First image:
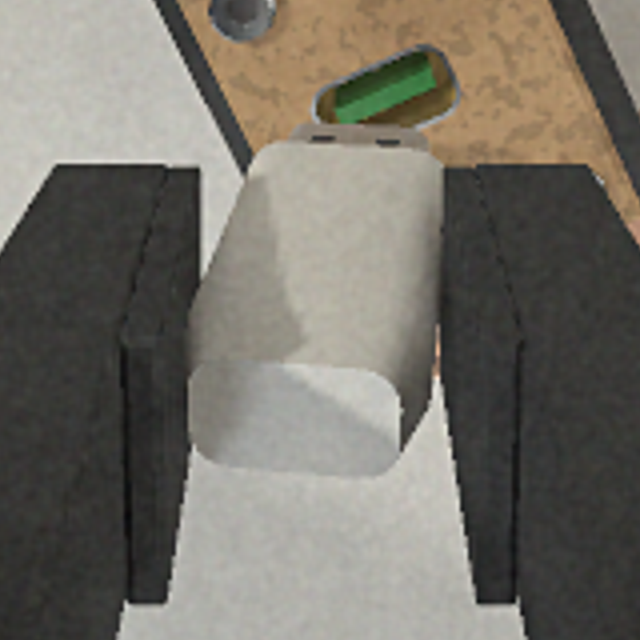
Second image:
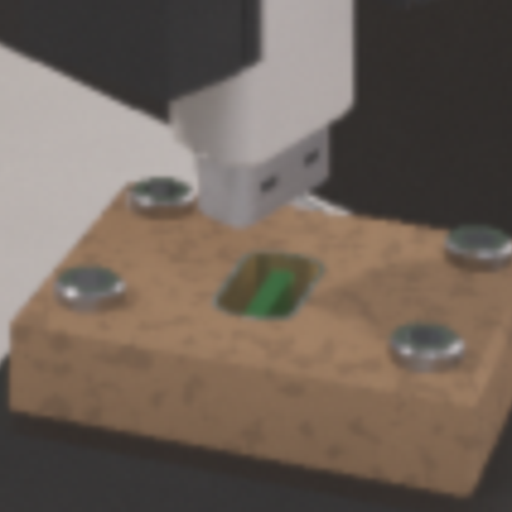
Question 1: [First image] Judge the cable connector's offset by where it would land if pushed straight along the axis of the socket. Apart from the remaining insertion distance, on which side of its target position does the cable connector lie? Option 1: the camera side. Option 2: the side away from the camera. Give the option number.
2
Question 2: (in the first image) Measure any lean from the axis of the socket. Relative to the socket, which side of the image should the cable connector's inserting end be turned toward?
Left
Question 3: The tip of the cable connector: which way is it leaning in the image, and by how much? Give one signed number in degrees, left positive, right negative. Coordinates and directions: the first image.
-8°
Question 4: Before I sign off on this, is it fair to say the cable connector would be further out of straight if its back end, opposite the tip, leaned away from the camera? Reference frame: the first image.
Yes
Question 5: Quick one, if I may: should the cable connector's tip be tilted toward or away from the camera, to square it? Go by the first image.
Away
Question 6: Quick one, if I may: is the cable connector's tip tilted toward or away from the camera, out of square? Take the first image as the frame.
Toward
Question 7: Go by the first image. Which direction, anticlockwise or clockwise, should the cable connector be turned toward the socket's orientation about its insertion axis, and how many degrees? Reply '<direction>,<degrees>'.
anticlockwise,25
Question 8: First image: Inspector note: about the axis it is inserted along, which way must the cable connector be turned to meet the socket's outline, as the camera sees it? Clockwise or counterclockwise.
counterclockwise
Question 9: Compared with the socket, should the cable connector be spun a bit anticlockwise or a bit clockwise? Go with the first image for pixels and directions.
anticlockwise
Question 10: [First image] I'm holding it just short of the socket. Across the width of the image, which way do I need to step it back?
To the right.
